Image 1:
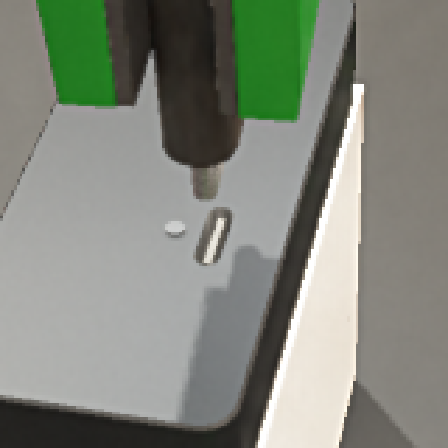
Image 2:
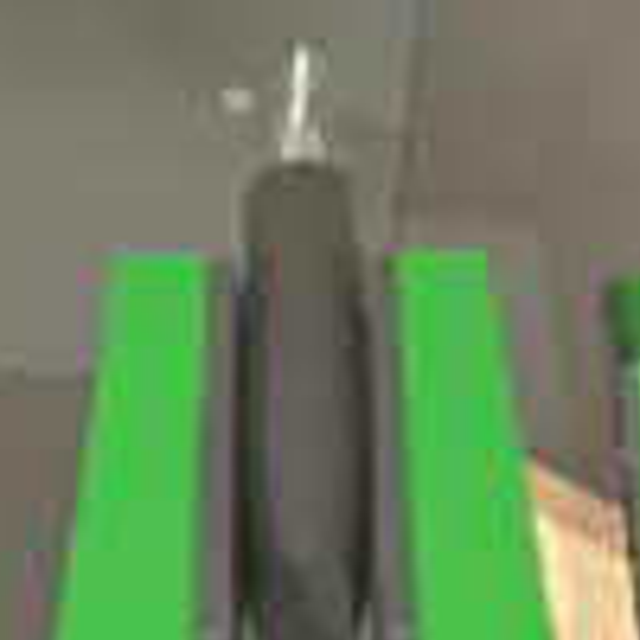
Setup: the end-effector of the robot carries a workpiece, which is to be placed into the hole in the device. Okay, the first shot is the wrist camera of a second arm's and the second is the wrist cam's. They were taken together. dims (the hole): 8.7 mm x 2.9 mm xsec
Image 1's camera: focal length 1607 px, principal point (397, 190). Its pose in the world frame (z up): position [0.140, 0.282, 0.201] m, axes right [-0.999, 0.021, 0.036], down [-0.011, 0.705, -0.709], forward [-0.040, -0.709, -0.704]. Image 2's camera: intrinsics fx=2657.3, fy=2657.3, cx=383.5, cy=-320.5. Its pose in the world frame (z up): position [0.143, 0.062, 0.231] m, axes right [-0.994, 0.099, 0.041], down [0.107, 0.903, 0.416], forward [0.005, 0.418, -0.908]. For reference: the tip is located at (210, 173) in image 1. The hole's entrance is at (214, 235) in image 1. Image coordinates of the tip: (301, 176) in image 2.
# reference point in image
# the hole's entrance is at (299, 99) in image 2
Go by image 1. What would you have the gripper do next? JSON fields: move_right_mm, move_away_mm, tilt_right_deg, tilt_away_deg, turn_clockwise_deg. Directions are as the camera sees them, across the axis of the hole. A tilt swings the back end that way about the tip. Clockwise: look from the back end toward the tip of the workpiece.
{"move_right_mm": 0.0, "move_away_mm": 0.0, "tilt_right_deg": 0, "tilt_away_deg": 1, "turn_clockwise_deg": 5}
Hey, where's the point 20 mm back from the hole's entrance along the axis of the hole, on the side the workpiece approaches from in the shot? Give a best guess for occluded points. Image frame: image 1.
(204, 94)
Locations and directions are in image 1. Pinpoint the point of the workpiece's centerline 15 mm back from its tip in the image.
(202, 61)
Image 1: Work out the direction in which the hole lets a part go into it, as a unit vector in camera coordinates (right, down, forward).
[-0.04, 0.71, 0.70]
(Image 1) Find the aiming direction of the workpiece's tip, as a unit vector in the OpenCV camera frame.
[-0.03, 0.70, 0.71]
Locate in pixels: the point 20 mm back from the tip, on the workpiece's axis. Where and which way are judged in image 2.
(303, 379)
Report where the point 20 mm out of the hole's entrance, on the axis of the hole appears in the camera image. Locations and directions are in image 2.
(303, 279)
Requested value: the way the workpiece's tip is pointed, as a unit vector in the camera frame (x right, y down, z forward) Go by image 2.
[-0.04, -0.43, 0.90]
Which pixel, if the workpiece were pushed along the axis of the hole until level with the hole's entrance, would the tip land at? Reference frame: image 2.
(299, 98)
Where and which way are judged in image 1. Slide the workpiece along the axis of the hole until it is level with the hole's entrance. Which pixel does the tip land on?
(214, 235)
